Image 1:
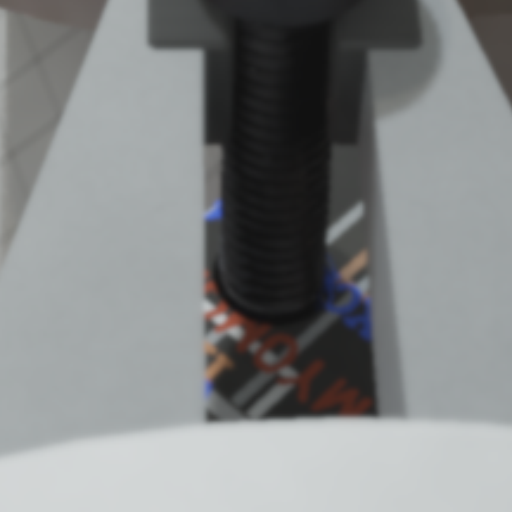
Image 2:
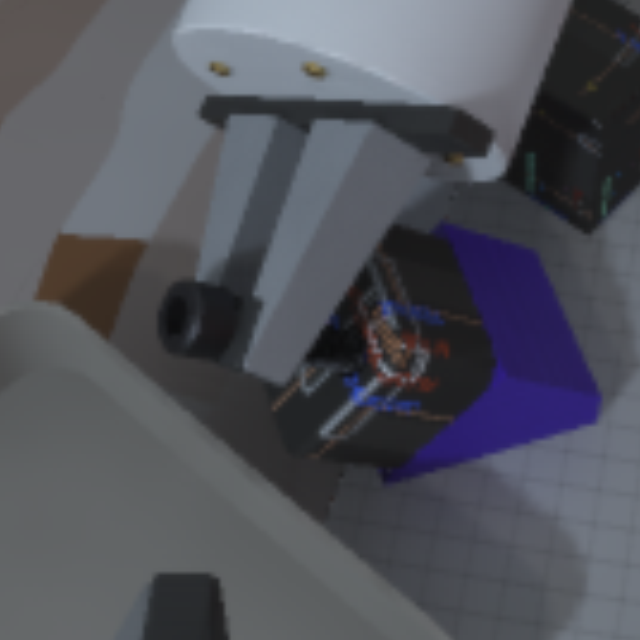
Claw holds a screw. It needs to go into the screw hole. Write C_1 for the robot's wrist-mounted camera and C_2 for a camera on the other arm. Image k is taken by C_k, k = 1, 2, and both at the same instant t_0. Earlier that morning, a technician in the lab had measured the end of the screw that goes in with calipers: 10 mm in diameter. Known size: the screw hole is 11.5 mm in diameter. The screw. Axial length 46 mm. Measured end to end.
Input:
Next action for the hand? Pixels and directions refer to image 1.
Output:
It's lined up and straight, so push it straight in.
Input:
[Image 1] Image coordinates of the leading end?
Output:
(272, 274)
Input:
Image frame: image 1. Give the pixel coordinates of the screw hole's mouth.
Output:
(273, 274)
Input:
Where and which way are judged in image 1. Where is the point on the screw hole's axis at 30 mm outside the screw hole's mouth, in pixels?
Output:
(282, 25)
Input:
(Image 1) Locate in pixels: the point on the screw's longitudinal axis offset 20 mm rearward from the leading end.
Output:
(277, 114)
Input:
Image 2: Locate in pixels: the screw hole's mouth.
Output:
(351, 352)
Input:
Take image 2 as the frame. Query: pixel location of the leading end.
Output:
(351, 352)
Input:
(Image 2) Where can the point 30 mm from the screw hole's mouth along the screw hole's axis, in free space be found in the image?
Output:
(241, 330)
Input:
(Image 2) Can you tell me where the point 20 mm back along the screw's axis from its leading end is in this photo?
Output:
(279, 337)
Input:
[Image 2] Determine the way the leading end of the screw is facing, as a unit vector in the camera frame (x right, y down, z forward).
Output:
[0.72, 0.14, 0.68]
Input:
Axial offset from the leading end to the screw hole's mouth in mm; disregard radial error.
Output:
0.2 mm
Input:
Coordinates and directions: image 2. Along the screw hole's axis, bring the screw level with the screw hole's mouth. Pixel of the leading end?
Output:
(352, 352)
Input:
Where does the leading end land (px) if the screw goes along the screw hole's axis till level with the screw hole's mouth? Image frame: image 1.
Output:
(272, 275)
